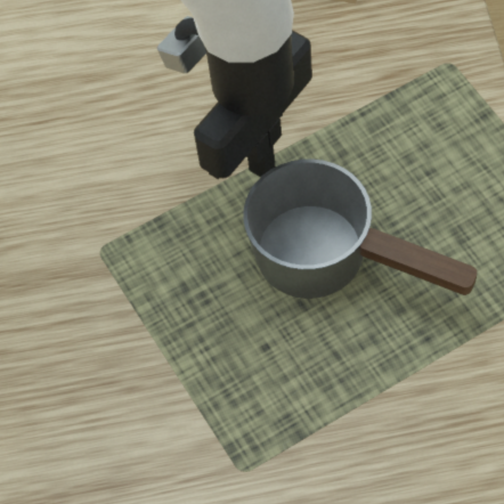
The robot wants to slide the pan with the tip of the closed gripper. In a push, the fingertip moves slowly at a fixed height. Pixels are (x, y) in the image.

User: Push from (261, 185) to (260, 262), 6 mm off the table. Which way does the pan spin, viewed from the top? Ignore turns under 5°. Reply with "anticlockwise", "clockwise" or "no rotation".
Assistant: anticlockwise
